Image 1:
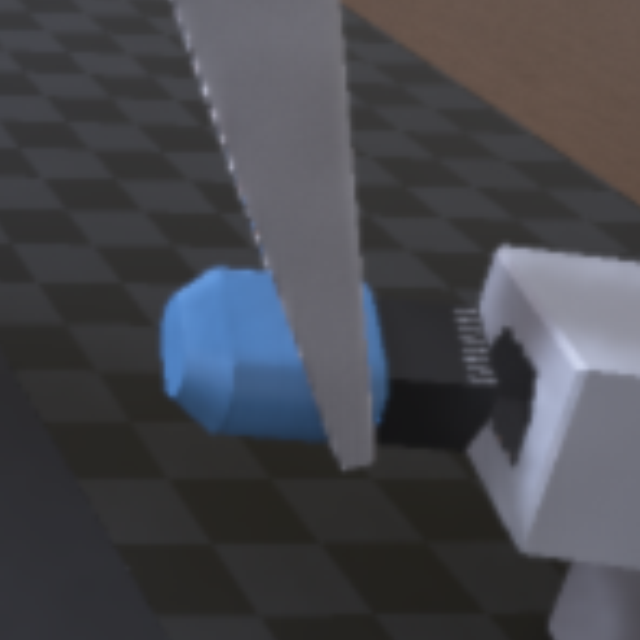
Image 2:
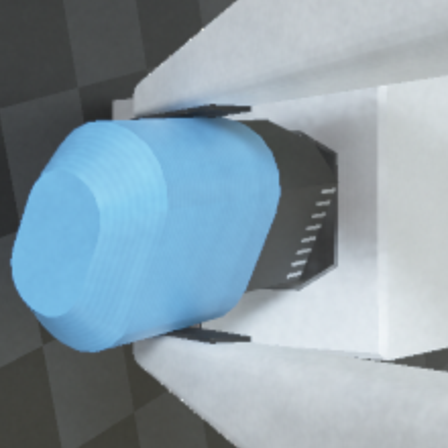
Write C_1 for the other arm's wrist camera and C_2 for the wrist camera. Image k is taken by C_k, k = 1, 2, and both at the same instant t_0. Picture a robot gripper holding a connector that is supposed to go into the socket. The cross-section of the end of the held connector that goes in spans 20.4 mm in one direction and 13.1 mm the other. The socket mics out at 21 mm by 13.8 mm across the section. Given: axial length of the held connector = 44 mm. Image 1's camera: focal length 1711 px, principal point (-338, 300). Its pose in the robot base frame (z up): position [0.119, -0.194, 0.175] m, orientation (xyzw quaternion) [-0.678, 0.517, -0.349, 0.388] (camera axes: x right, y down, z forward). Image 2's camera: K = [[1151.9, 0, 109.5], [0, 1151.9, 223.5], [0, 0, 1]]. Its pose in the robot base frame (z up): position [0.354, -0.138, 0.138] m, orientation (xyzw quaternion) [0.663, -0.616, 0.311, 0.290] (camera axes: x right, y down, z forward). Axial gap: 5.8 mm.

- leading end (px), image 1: (470, 371)
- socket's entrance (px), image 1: (507, 388)
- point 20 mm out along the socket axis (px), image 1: (370, 370)
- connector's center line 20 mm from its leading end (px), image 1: (336, 359)
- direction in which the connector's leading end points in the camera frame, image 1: [1.00, 0.08, -0.02]
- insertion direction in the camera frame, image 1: [0.99, 0.13, -0.10]
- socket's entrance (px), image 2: (289, 210)
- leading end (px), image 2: (280, 208)
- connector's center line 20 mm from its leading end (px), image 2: (192, 222)
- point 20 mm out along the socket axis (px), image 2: (206, 210)
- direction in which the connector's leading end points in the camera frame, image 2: [0.64, -0.09, 0.76]
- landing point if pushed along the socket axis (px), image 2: (302, 209)
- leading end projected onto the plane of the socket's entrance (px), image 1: (510, 376)

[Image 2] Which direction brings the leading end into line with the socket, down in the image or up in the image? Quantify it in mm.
0 mm

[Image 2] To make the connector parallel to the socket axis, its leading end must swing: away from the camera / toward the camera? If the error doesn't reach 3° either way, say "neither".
neither

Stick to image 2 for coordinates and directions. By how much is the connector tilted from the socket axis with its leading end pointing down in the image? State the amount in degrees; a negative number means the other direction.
-5

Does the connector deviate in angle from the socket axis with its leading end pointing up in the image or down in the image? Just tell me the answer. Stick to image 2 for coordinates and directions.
up

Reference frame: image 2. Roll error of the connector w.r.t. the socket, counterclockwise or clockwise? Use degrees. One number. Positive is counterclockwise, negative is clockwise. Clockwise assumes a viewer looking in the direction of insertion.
-27

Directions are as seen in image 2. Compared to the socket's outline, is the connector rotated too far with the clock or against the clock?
with

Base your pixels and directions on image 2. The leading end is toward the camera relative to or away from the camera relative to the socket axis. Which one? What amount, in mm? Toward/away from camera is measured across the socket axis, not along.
2 mm toward

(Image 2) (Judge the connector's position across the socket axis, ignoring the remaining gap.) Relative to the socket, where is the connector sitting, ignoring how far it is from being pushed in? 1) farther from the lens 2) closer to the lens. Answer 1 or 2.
2
